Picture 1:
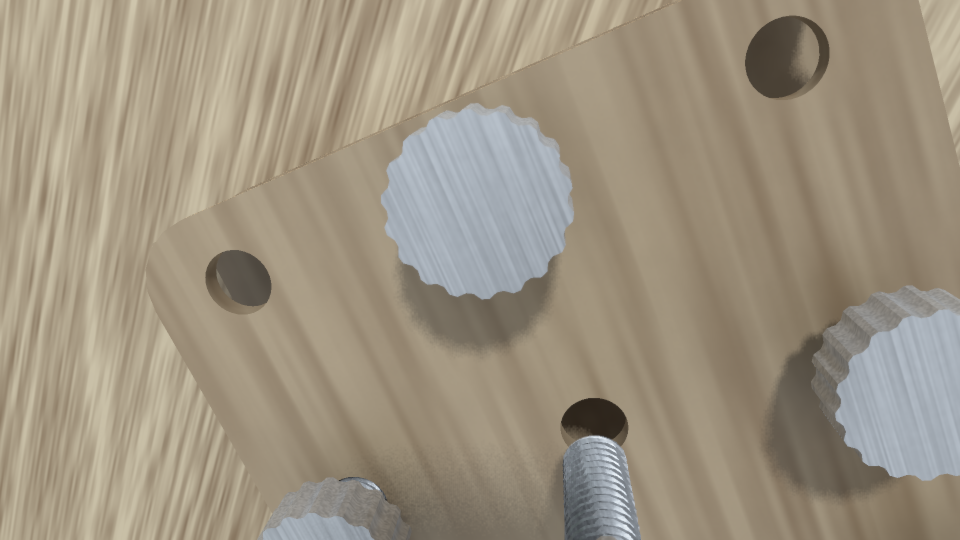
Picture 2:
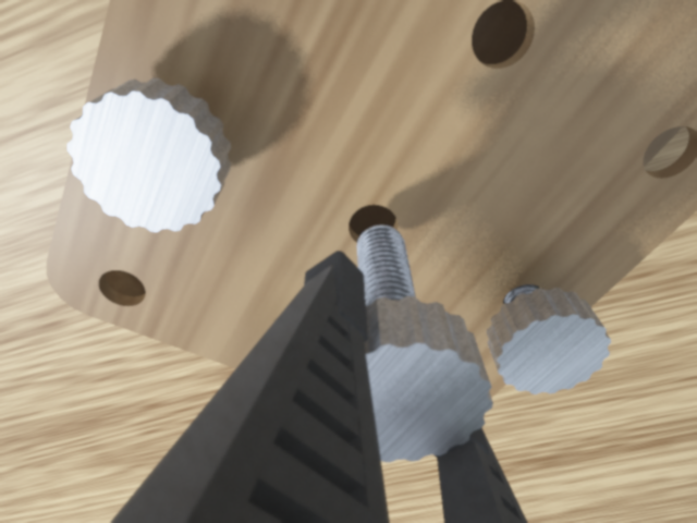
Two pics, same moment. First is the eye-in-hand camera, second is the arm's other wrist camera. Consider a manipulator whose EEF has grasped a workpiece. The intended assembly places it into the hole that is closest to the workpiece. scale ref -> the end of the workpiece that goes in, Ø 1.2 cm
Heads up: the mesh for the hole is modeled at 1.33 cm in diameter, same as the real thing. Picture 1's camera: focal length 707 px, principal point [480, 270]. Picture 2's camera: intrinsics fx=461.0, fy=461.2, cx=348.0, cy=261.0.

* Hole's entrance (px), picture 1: [594, 428]
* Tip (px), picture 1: [594, 462]
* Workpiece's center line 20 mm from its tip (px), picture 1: [601, 533]
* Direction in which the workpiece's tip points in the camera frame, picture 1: [0.10, -0.30, 0.95]
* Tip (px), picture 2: [380, 244]
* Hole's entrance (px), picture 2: [373, 226]
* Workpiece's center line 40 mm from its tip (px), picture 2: [396, 363]
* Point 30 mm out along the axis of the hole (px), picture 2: [380, 296]
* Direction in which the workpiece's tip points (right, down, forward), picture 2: [-0.01, -0.56, 0.83]
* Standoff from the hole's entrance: 9.9 mm
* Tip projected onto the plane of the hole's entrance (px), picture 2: [378, 225]
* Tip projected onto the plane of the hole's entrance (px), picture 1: [591, 434]
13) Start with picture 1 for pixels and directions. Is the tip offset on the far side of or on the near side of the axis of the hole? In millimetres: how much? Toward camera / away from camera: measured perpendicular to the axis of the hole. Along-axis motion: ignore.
Far side, 1.3 mm
